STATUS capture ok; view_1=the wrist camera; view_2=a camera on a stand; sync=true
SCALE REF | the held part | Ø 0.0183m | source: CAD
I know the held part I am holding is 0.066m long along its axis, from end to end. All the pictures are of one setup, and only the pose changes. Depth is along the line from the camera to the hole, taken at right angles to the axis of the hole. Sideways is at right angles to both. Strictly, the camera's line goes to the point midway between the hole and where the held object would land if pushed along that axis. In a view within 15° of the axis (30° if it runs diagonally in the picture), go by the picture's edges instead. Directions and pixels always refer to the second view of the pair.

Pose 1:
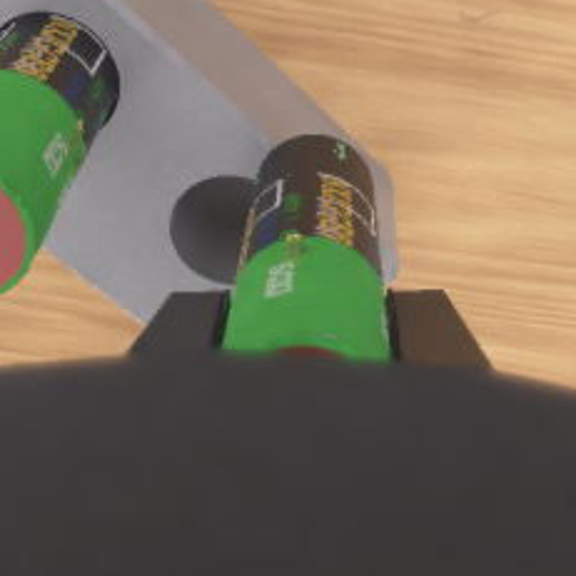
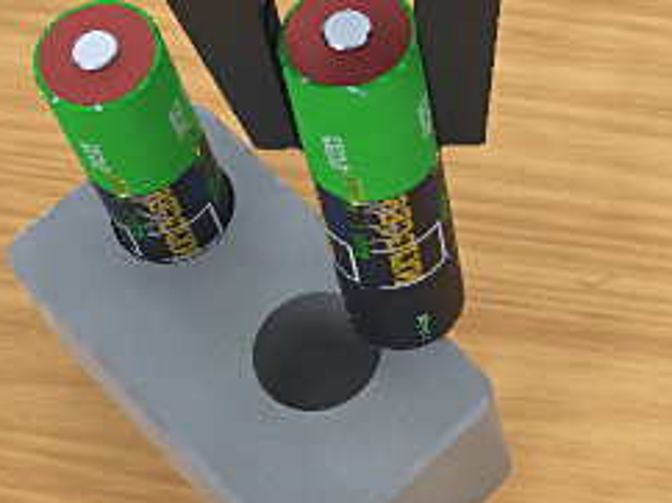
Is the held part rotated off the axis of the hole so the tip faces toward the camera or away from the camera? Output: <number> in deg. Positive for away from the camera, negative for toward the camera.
-5

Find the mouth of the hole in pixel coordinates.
[317, 350]

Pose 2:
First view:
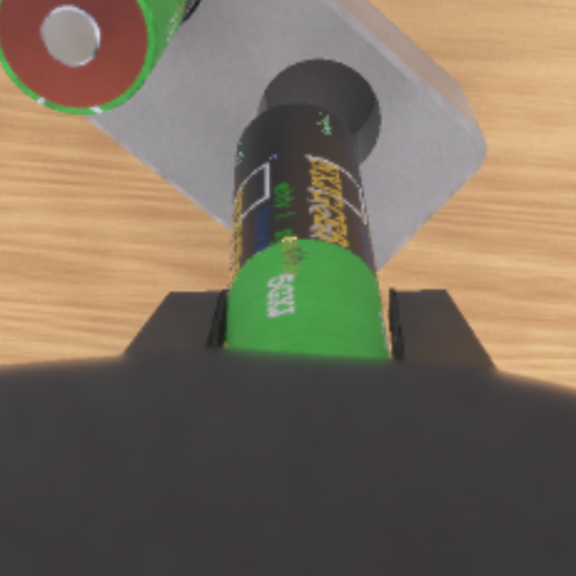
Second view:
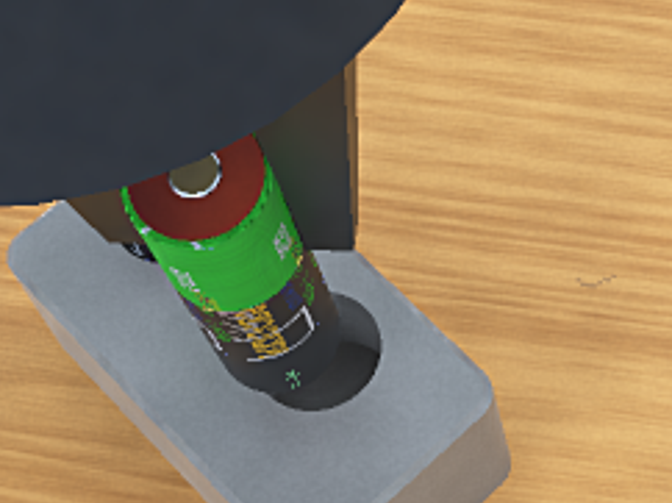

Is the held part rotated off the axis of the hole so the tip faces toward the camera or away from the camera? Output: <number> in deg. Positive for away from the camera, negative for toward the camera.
8

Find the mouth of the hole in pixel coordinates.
[317, 350]

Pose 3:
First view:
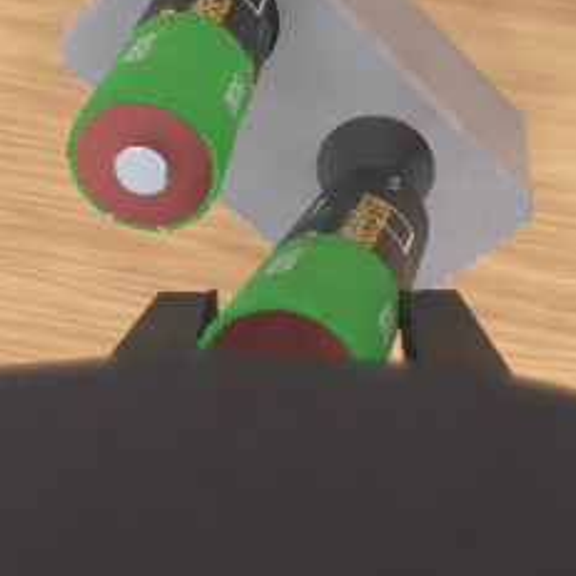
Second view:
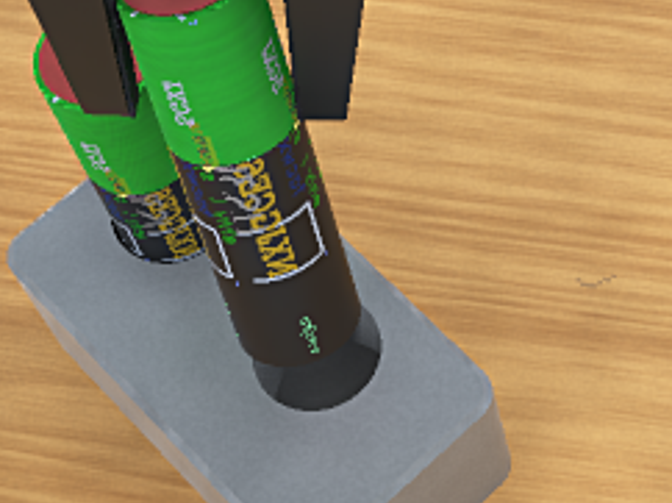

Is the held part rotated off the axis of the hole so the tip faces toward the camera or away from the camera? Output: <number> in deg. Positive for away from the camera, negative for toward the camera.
-18

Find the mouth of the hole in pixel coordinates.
[317, 350]
